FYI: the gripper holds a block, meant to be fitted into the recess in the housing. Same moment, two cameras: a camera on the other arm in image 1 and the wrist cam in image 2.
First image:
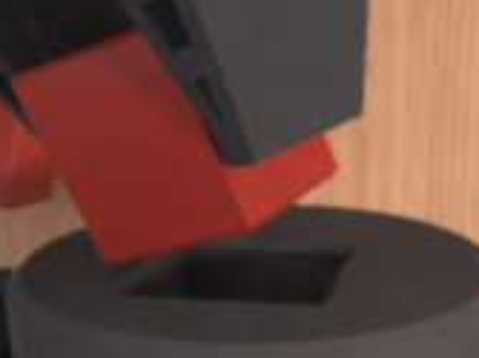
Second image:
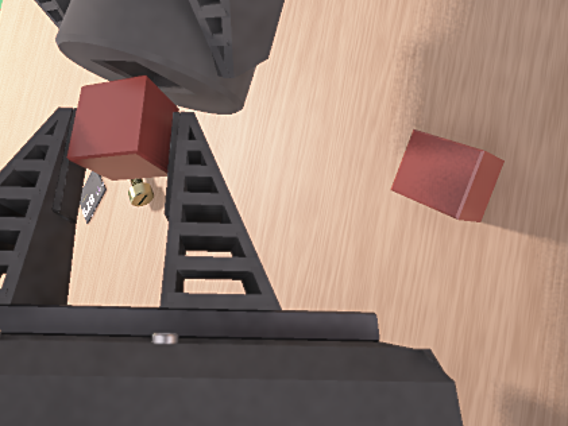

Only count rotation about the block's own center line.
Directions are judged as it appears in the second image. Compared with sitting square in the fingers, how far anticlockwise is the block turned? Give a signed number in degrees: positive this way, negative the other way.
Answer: +21
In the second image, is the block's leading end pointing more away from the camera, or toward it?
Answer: away
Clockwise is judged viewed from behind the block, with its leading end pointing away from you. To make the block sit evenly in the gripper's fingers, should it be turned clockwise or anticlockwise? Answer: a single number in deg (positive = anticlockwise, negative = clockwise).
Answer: -21
